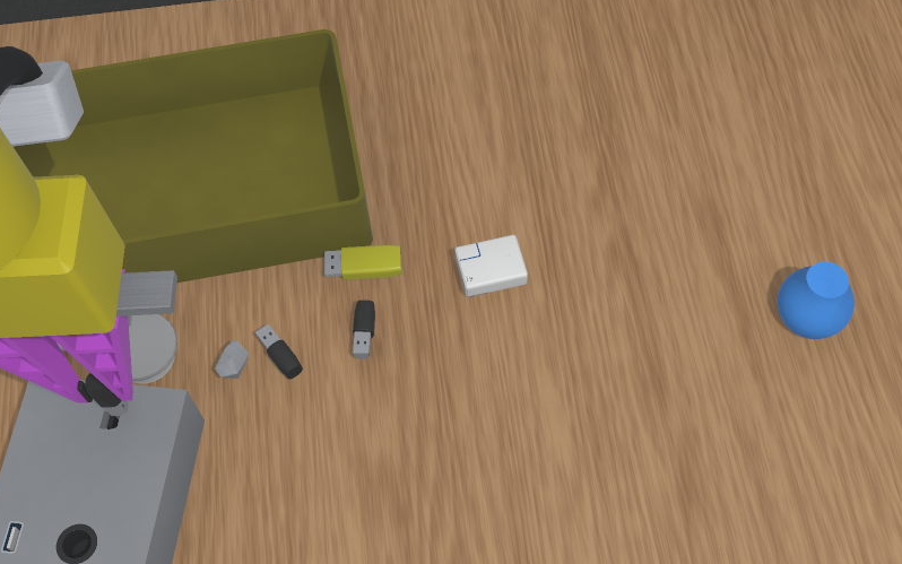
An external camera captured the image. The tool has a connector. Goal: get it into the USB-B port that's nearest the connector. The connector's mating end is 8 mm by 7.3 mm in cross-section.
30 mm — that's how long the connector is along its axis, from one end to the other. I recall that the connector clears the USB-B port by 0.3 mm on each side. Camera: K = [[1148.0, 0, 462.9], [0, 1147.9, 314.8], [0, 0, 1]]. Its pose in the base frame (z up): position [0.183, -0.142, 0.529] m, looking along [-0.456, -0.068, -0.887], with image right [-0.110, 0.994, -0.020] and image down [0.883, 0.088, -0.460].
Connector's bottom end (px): (120, 407)
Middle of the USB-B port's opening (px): (110, 420)
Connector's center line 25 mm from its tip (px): (99, 385)
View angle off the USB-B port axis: 28°
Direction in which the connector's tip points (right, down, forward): [0.10, 0.47, 0.88]
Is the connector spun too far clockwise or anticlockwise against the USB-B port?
anticlockwise
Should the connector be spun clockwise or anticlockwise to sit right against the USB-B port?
clockwise
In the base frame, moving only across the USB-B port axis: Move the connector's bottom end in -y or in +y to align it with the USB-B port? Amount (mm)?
-y, 3.8 mm
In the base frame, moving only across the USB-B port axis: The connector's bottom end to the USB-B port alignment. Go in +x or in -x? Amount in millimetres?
+x, 6.0 mm
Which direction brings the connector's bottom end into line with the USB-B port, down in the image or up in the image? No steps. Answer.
Down
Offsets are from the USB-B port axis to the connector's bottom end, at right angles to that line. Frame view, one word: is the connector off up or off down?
up
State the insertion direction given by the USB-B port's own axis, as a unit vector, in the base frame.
[0.00, 0.00, -1.00]
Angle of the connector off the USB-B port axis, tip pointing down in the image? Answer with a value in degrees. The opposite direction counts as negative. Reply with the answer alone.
1
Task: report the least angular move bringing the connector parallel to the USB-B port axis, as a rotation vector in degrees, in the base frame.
[-5, 0, 0]
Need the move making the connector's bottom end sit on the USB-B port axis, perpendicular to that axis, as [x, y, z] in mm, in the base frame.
[6.0, -3.8, 0.0]
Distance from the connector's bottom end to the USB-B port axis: 7.2 mm
